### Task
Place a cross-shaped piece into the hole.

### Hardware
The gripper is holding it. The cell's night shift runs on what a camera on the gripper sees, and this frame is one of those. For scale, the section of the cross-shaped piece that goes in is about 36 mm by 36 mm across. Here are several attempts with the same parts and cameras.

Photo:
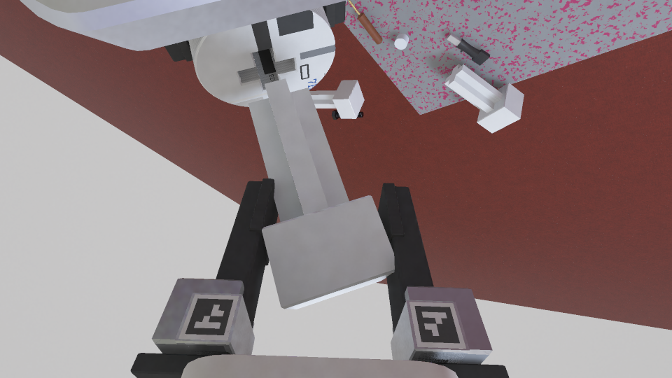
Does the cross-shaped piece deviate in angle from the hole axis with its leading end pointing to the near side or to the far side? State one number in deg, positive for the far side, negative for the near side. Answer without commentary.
+4
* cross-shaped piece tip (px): [280, 101]
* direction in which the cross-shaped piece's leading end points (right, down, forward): [-0.30, -0.89, 0.33]

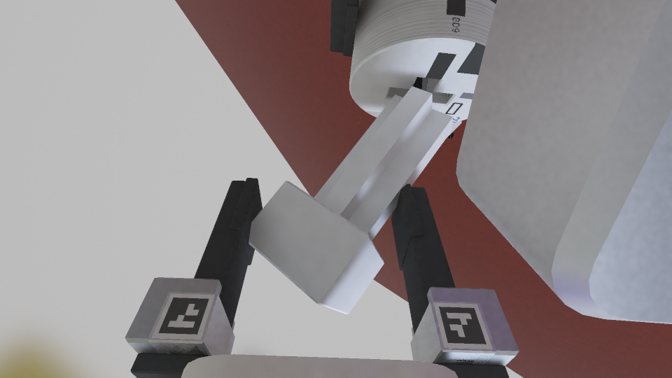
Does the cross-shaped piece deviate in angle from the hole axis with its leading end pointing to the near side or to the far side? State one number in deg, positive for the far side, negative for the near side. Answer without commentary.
+8
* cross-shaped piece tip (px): [423, 112]
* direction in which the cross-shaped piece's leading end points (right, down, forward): [0.60, -0.78, 0.18]

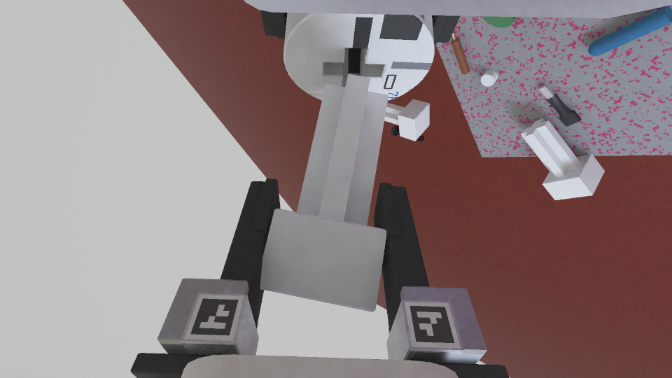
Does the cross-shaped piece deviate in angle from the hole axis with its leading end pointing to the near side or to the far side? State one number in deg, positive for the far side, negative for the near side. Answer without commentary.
-1
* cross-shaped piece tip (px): [356, 95]
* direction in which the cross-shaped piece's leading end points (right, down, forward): [0.19, -0.95, 0.26]

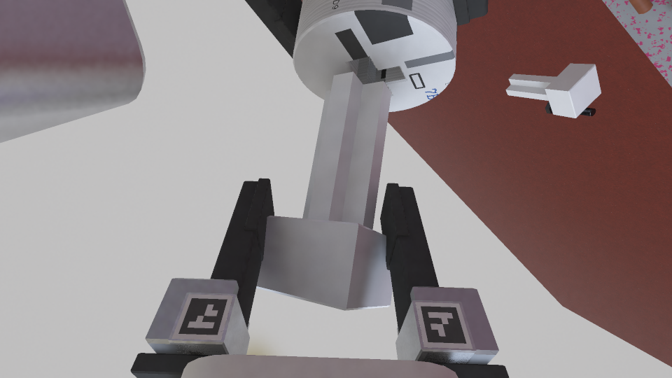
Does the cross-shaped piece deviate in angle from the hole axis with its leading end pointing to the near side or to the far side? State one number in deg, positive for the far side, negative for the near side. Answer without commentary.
-1
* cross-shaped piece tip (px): [357, 91]
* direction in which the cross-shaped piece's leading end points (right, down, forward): [0.16, -0.96, 0.21]

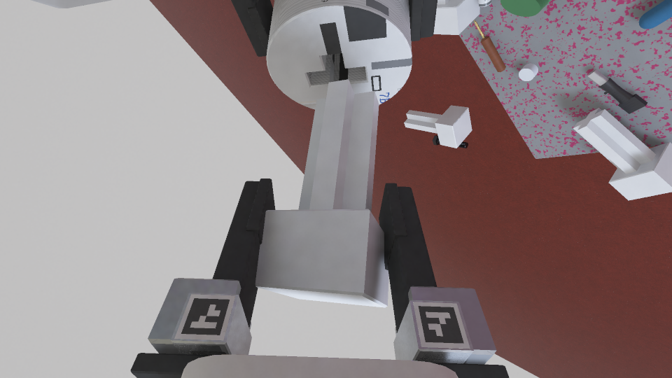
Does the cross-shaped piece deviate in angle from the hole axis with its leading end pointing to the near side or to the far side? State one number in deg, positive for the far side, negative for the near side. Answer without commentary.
+2
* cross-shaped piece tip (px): [347, 101]
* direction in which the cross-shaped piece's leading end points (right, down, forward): [0.12, -0.92, 0.38]

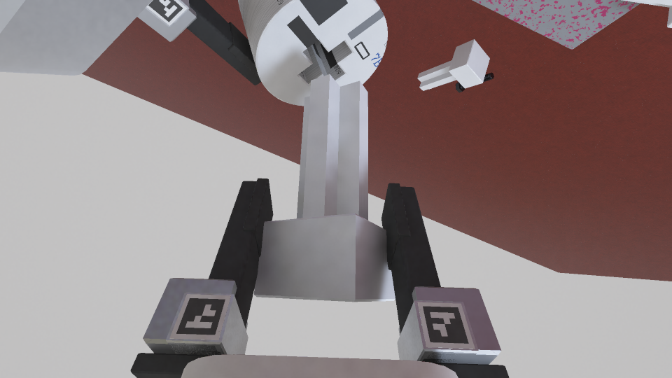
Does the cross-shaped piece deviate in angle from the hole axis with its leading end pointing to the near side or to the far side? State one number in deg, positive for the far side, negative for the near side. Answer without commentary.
-3
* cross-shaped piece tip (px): [335, 95]
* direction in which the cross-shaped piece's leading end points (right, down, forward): [0.03, -0.95, 0.30]

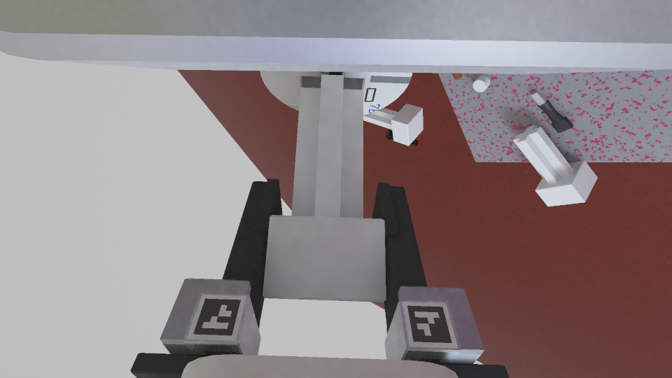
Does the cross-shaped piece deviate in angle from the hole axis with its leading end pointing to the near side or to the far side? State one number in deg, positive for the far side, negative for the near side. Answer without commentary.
0
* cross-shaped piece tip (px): [331, 94]
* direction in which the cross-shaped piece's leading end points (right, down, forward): [0.03, -0.95, 0.30]

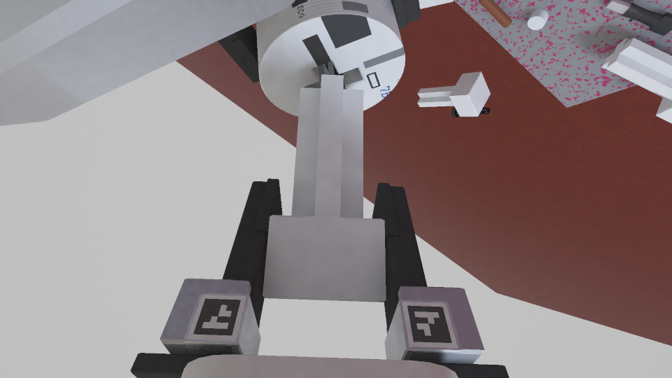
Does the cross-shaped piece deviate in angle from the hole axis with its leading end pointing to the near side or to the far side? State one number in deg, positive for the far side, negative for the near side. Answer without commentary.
-2
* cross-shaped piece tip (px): [331, 94]
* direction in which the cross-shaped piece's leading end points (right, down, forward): [0.03, -0.95, 0.30]
